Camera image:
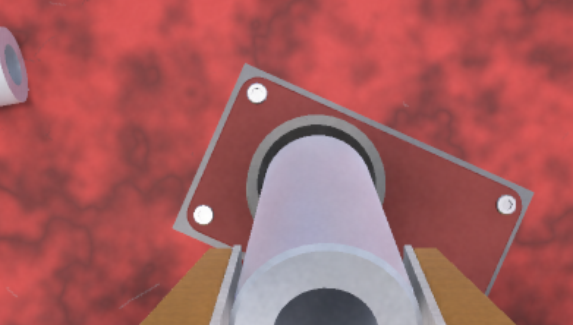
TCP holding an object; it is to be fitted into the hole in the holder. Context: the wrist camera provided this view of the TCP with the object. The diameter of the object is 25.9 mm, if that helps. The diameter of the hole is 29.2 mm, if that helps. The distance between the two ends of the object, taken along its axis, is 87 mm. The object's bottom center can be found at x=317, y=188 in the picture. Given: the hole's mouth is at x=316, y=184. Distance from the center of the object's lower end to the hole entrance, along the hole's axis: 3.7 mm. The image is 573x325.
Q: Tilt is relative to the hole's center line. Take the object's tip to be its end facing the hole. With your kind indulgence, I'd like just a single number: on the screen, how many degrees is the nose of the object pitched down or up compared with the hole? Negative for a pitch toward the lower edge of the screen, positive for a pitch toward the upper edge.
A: +15.8°
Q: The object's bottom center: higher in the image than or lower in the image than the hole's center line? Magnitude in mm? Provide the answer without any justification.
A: Lower, 1.3 mm
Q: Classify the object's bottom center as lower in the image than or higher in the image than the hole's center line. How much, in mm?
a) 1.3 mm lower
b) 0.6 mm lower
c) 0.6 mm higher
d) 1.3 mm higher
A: a
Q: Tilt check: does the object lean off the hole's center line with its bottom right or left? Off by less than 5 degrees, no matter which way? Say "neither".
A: neither
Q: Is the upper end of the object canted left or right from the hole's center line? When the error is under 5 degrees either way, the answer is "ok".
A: ok
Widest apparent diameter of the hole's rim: 119 px
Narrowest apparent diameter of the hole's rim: 118 px
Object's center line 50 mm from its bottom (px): x=321, y=252
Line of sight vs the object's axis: 13.1 degrees
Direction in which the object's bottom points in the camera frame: [0.00, -0.30, 0.96]
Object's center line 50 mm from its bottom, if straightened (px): x=325, y=175
